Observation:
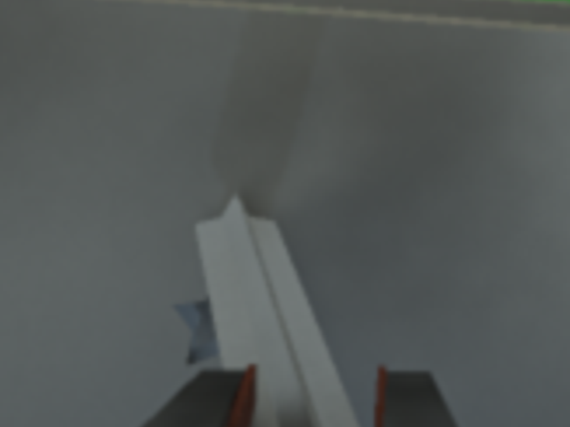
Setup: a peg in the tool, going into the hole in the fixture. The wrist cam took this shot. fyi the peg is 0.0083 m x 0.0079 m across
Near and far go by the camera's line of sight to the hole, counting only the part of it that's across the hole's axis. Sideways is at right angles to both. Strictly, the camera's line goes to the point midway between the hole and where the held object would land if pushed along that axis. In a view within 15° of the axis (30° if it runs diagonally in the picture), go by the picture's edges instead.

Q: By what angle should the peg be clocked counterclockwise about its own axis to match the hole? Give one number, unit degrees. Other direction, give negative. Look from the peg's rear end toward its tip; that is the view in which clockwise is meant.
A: -4
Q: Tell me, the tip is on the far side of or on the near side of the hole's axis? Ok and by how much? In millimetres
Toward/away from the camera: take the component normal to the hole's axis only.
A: Near side, 9.8 mm
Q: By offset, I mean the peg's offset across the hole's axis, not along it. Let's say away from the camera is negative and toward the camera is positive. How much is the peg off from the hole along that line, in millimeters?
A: +9.8 mm
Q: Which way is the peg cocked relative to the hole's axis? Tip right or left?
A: Left
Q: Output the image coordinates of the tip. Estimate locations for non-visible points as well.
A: (234, 235)
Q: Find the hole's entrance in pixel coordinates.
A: (220, 325)
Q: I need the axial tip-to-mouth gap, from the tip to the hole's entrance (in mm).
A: 2.2 mm
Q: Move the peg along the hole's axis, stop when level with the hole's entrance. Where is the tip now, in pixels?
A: (237, 229)
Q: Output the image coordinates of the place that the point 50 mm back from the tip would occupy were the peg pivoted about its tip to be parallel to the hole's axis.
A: (151, 411)
